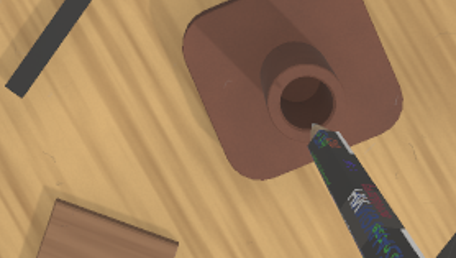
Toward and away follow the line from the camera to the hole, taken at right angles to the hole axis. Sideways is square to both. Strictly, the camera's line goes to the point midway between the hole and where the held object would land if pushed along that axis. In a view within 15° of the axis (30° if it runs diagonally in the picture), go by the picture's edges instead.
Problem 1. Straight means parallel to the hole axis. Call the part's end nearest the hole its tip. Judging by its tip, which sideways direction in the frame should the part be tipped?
Right
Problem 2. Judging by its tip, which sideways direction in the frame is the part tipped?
Left
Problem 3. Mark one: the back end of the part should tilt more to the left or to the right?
left
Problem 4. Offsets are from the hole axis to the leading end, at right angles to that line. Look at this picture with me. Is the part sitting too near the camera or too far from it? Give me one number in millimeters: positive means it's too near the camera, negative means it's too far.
-4 mm
